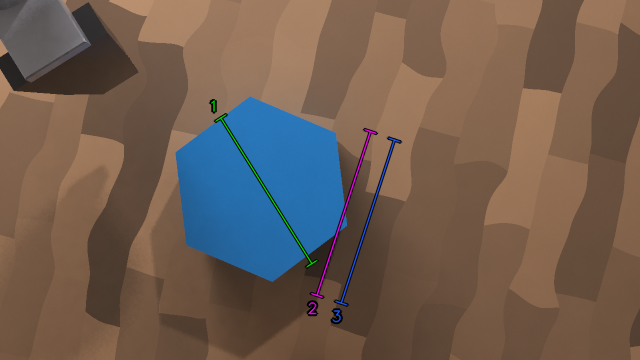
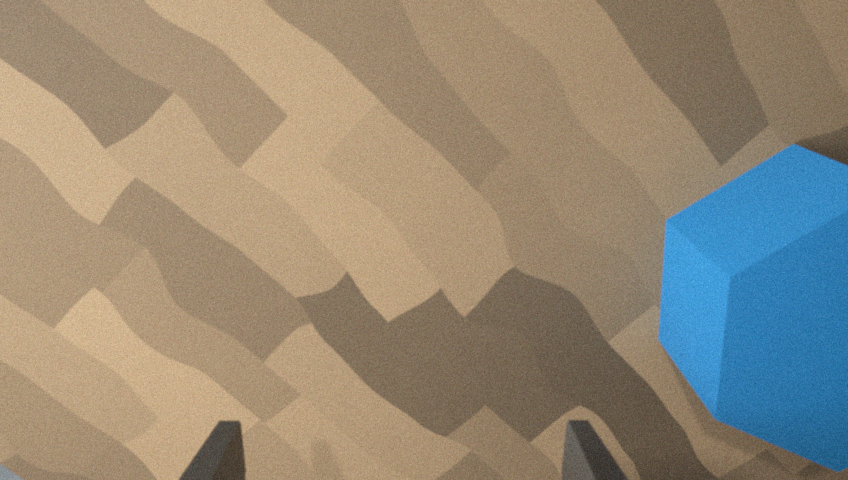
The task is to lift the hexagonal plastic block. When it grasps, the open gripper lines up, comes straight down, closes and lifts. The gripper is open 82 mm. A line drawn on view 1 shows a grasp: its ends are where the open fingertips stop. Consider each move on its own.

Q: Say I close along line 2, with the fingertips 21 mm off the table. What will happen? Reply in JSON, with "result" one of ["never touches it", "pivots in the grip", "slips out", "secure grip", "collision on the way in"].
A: {"result": "slips out"}

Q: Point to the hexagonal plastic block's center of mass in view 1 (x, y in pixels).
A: (264, 189)

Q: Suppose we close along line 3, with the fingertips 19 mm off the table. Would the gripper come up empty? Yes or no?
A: Yes
